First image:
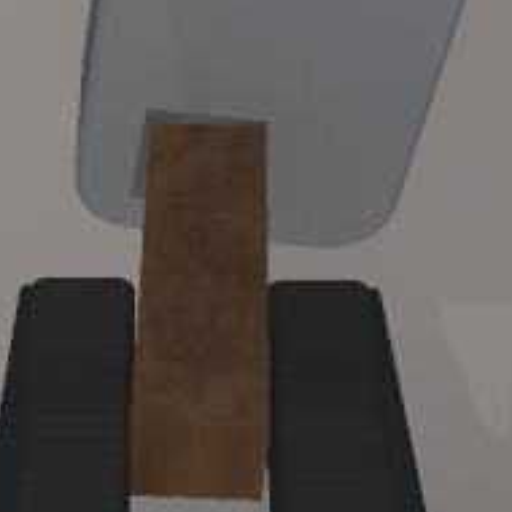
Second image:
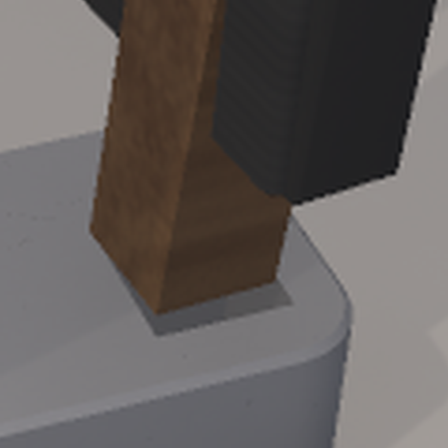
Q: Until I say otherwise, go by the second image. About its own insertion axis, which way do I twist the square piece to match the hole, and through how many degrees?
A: Clockwise, through 8 degrees.
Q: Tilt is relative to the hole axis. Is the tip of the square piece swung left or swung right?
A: It's swung left.
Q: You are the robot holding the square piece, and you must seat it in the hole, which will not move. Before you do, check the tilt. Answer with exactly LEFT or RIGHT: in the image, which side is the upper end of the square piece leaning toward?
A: RIGHT
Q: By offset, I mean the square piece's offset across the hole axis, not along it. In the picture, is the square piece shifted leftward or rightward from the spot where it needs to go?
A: It's shifted leftward.
